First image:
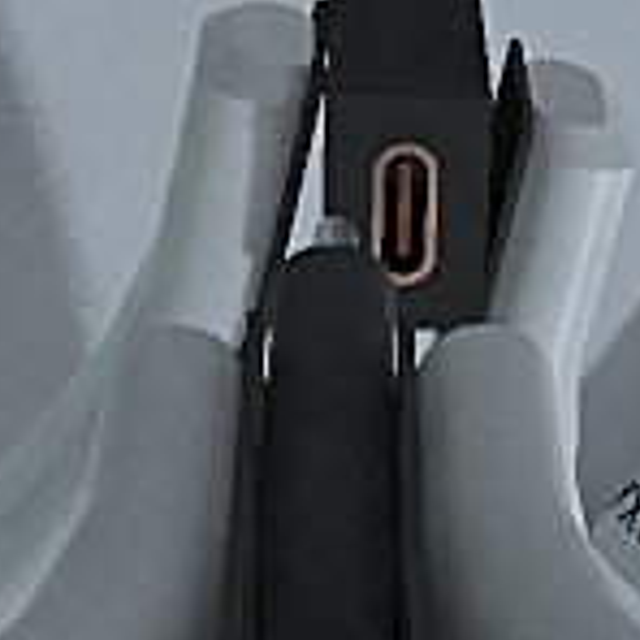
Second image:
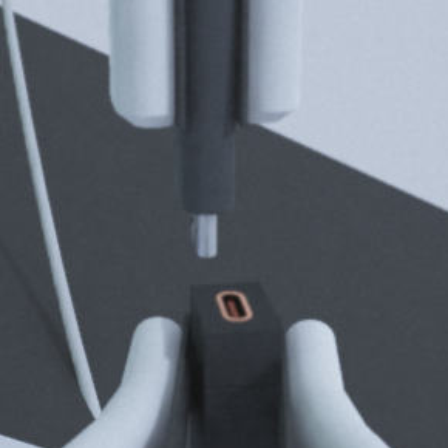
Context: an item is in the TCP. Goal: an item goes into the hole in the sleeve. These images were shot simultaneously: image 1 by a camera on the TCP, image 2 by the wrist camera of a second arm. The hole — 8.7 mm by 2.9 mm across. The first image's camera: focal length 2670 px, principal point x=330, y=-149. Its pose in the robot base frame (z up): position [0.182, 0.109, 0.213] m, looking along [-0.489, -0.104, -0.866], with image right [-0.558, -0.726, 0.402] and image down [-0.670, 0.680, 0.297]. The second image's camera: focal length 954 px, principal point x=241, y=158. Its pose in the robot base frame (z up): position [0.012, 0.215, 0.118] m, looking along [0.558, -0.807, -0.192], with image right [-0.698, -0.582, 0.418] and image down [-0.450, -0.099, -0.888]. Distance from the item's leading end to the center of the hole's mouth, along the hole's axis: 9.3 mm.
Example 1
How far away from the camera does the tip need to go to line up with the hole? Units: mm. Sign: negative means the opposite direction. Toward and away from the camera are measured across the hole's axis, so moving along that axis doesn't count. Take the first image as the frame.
0.4
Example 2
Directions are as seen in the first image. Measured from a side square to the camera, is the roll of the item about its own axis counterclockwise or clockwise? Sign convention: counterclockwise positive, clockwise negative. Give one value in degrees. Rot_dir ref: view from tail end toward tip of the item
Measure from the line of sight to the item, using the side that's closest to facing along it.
1
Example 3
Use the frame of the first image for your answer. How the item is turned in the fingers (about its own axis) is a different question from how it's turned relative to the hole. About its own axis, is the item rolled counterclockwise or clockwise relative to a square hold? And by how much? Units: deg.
0 degrees
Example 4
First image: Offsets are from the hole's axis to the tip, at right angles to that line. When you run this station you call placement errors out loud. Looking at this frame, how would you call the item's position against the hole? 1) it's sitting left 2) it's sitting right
1
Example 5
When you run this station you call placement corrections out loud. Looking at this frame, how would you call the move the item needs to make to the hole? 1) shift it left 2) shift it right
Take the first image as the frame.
2
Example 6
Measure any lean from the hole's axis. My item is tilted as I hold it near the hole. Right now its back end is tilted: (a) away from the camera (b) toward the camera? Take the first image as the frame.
a
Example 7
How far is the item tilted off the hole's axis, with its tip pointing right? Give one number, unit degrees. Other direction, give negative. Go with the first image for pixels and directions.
0
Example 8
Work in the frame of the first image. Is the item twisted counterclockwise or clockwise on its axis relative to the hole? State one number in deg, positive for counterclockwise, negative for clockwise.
2
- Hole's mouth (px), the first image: x=404, y=214
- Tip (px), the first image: x=335, y=273
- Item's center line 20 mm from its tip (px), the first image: x=331, y=456
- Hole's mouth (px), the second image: x=233, y=306
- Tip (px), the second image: x=203, y=246
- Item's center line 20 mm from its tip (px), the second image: x=204, y=108
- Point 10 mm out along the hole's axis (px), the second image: x=234, y=240
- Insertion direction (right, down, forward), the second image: [-0.01, 0.96, 0.27]
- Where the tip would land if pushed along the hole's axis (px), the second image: x=203, y=307
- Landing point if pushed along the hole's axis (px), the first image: x=336, y=209
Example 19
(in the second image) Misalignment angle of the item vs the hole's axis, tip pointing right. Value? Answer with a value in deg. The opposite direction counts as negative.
0
